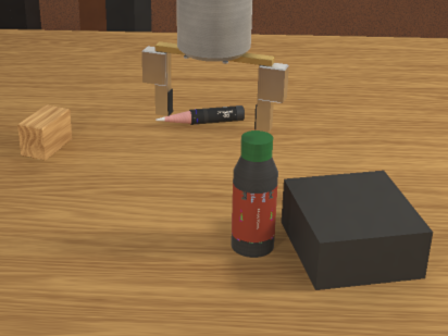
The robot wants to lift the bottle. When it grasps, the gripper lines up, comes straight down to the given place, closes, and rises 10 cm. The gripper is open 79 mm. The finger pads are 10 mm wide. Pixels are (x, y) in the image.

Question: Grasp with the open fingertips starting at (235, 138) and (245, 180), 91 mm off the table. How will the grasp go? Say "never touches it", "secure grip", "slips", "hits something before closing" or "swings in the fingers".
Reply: slips
